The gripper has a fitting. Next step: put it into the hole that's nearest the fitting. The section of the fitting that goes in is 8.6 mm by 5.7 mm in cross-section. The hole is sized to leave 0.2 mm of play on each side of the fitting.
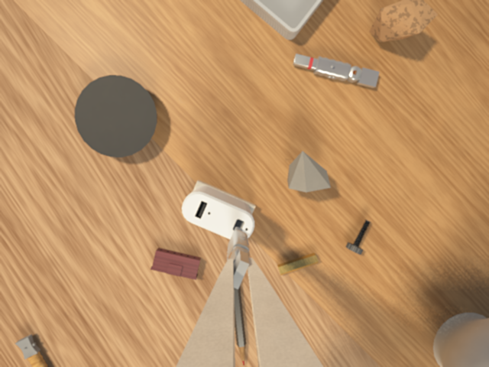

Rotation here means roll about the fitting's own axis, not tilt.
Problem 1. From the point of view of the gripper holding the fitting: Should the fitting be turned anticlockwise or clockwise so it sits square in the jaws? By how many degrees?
Anticlockwise, 27°
